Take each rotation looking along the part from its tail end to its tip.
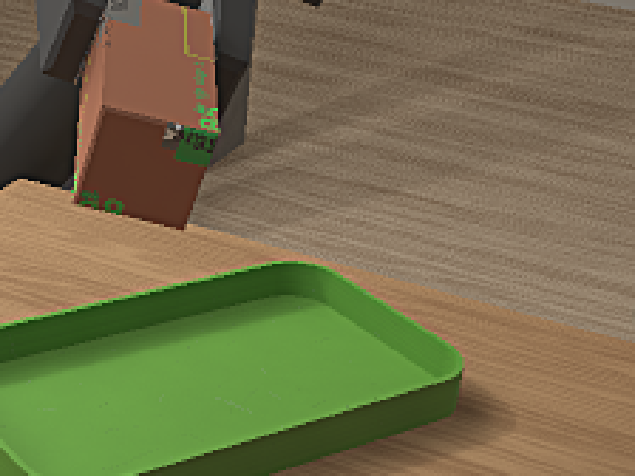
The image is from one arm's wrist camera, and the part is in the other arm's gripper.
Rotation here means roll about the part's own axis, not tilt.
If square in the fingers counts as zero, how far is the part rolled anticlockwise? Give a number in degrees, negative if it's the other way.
-6
